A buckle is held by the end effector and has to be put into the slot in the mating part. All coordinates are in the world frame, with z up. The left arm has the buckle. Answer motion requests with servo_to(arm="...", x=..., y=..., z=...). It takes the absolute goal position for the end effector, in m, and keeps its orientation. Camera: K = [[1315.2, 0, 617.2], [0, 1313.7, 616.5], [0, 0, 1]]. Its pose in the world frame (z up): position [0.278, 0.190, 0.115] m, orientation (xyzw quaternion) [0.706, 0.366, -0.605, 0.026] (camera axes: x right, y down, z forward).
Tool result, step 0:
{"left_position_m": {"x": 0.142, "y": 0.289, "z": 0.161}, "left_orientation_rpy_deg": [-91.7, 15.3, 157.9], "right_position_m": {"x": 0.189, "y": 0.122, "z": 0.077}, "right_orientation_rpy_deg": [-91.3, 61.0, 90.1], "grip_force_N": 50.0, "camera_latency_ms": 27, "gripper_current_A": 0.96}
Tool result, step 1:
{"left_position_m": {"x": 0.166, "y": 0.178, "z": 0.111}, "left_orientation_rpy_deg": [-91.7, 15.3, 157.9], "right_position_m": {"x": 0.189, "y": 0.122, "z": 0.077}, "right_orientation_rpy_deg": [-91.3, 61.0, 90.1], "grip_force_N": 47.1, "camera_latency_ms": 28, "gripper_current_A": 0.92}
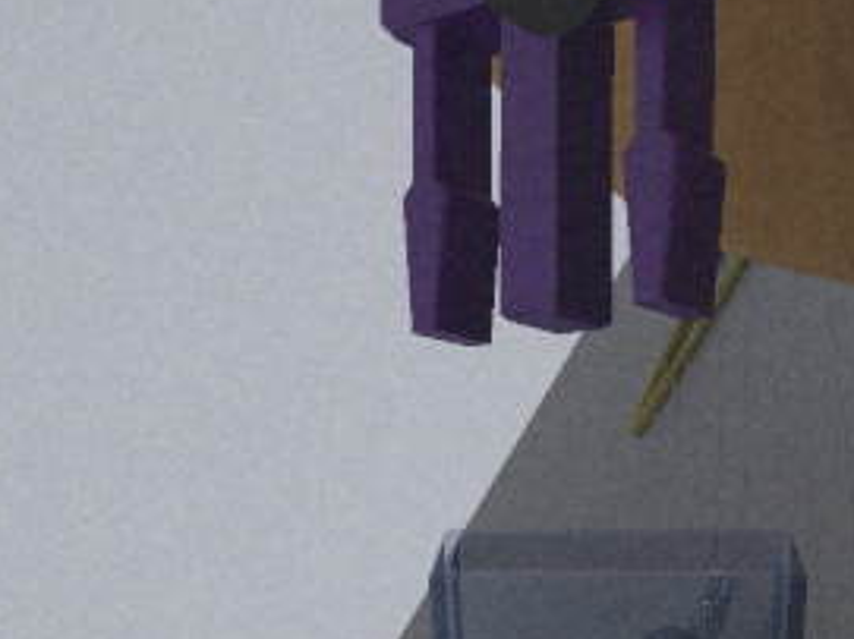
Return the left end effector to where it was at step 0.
servo_to(arm="left", x=0.142, y=0.289, z=0.161)
